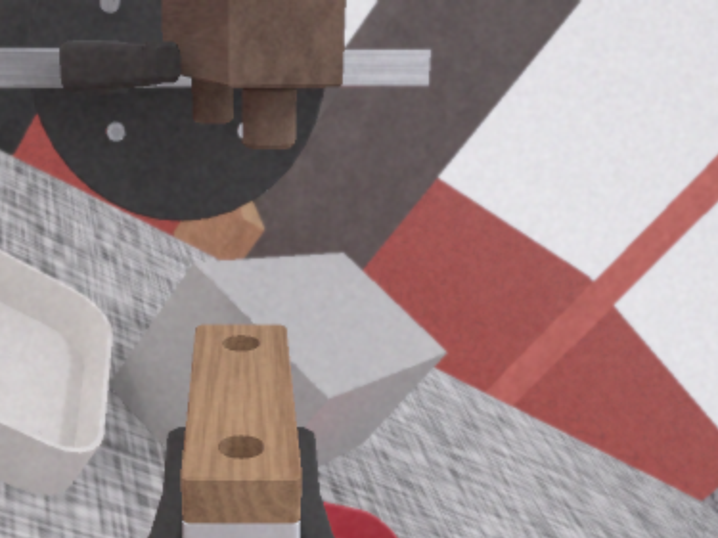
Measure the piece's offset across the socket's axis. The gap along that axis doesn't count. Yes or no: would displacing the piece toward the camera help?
No
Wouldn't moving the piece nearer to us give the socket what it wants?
No
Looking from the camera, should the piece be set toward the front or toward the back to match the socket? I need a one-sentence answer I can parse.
It should be set toward the back.
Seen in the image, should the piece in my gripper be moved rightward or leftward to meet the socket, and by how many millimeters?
Rightward, 0.6 mm
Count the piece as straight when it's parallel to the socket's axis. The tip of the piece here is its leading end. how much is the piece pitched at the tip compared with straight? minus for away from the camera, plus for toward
+7°
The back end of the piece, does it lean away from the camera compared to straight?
Yes
